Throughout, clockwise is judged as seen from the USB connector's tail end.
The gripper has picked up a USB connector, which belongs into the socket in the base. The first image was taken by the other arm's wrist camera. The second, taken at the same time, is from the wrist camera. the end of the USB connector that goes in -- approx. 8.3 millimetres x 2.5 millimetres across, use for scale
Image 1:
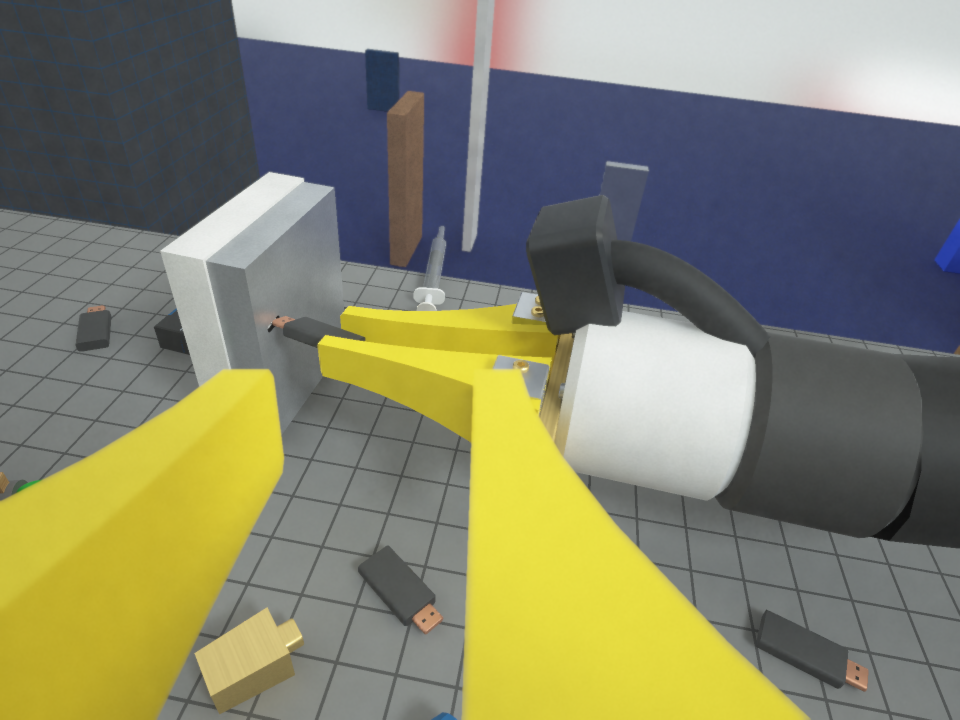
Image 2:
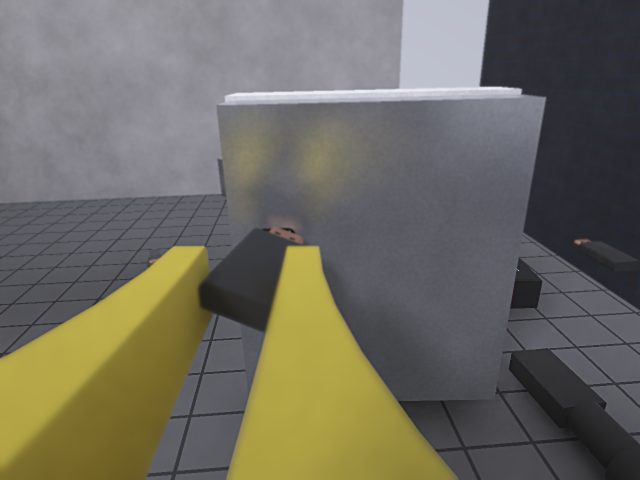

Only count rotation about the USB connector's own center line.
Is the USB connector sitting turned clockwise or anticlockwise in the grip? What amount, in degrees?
18° clockwise
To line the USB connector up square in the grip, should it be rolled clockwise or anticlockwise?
Anticlockwise
